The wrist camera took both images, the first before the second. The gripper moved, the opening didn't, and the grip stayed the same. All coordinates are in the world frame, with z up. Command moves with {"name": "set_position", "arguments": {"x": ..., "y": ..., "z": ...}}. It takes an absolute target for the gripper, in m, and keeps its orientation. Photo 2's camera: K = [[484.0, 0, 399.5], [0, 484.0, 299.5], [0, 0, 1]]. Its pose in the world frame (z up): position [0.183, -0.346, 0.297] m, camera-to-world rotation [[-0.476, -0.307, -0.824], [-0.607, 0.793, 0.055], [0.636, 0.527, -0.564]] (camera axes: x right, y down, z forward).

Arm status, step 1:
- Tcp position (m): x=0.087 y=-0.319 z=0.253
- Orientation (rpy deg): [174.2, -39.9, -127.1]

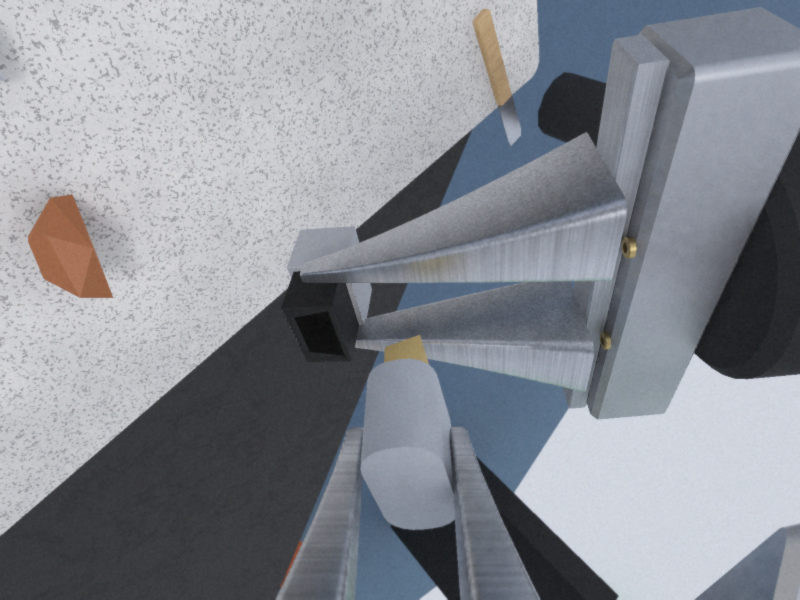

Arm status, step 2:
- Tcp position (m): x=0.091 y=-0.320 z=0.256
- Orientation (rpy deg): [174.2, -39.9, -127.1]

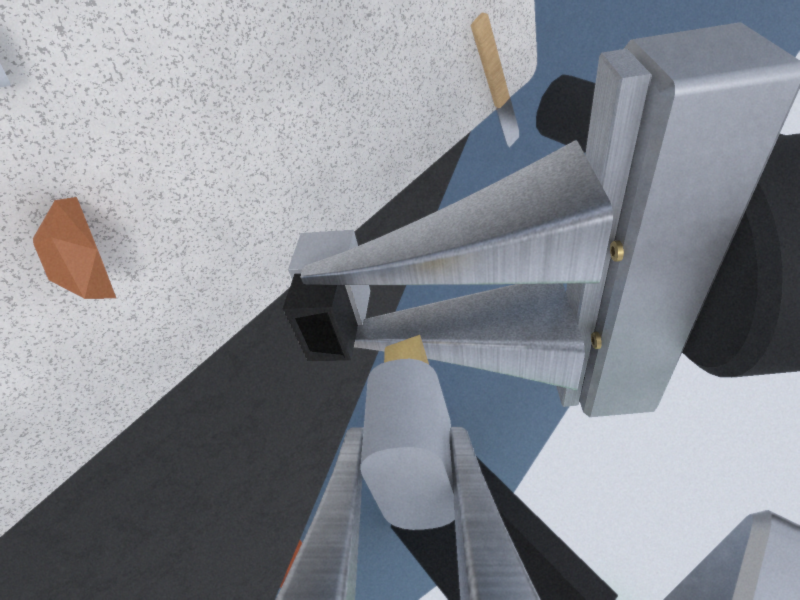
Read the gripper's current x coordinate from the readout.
0.091

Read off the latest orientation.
[174.2, -39.9, -127.1]

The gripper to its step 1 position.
{"name": "set_position", "arguments": {"x": 0.087, "y": -0.319, "z": 0.253}}
